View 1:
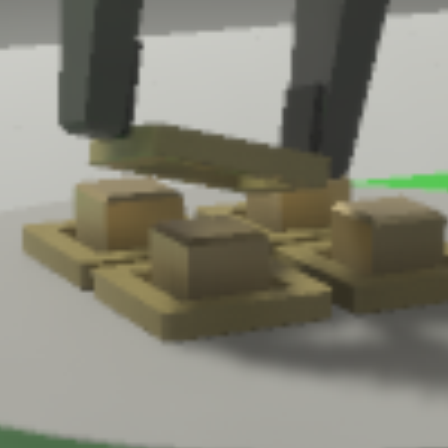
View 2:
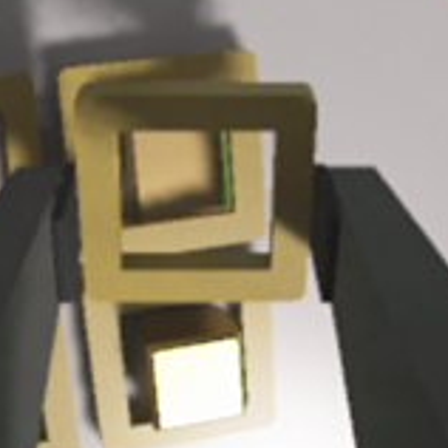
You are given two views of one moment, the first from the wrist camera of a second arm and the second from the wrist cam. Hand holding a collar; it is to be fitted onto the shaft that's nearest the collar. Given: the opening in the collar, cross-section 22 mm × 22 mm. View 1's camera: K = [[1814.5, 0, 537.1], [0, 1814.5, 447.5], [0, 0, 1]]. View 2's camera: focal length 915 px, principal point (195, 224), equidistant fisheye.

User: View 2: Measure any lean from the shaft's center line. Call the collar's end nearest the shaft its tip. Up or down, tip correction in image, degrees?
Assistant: Down 14°
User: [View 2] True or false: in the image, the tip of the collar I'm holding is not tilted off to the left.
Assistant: True
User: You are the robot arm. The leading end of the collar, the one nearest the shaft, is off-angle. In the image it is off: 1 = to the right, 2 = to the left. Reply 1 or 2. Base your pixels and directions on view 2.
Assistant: 1
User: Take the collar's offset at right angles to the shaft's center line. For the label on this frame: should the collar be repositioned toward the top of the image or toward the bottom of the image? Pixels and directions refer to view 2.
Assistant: Top
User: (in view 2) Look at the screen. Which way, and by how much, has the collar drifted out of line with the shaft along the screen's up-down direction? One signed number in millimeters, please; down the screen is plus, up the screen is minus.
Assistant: +0.9 mm
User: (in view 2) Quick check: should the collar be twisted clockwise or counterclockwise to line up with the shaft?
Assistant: counterclockwise
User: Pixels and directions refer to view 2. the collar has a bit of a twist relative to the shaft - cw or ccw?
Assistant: cw
